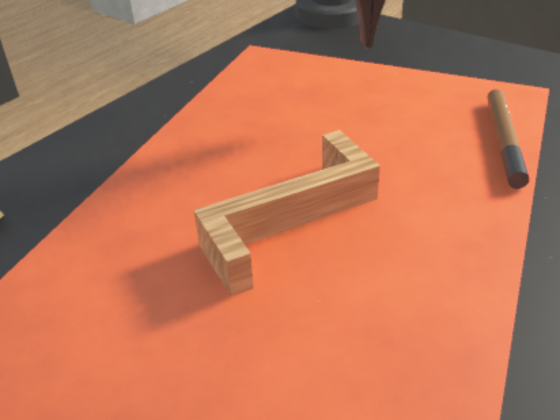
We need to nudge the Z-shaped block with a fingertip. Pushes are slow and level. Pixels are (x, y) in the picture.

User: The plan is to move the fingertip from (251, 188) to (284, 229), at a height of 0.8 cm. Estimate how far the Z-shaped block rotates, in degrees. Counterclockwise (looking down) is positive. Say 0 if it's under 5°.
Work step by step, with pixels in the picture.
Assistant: In the picture, it goes mostly down.
The center of mass is at (291, 204). Projected to the push's height, it's at (291, 212).
The push's line passes left of the center of mass.
Pushing down, left of the center of mass, turns it counterclockwise.
Answer: 21
